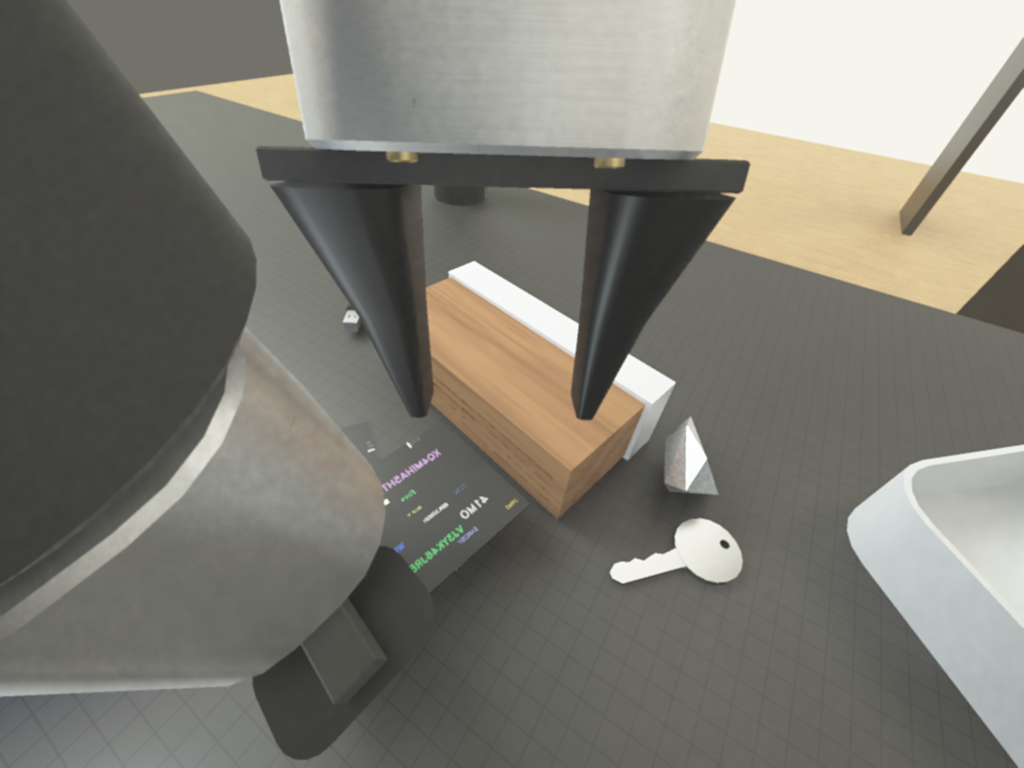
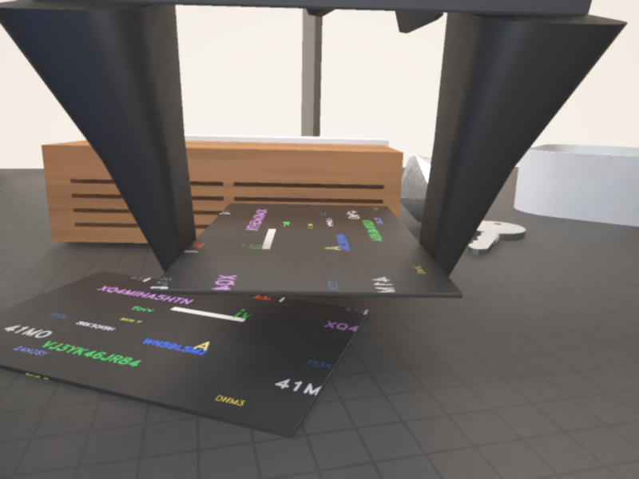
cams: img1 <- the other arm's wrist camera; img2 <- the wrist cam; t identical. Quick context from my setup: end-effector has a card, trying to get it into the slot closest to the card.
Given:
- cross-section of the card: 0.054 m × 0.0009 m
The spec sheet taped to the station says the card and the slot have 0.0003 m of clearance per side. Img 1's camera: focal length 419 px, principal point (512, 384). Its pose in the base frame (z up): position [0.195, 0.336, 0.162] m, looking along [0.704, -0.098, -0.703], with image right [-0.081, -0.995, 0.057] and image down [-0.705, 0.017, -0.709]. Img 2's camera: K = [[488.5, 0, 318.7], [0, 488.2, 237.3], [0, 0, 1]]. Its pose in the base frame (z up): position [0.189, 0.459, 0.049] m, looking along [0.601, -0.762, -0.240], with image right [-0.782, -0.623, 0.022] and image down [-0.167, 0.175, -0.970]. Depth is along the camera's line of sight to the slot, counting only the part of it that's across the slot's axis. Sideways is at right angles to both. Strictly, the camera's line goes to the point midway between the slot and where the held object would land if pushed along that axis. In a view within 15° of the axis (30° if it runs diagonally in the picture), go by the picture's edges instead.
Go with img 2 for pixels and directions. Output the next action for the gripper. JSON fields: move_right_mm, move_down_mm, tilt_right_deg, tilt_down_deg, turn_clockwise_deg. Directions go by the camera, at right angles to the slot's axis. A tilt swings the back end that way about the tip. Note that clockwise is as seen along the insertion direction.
{"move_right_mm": 0.0, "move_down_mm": 0.0, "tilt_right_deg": 0, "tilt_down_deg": 0, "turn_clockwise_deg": 0}
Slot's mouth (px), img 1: (503, 444)
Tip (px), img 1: (483, 459)
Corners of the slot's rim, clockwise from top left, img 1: (463, 408), (550, 484), (549, 486), (463, 410)
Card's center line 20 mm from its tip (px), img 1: (444, 488)
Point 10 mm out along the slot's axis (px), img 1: (485, 457)
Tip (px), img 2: (308, 205)
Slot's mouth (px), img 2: (308, 200)
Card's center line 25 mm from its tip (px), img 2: (308, 220)
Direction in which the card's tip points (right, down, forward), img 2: [-0.02, -0.24, 0.97]
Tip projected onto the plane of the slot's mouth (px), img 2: (308, 200)
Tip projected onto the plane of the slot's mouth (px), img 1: (503, 444)
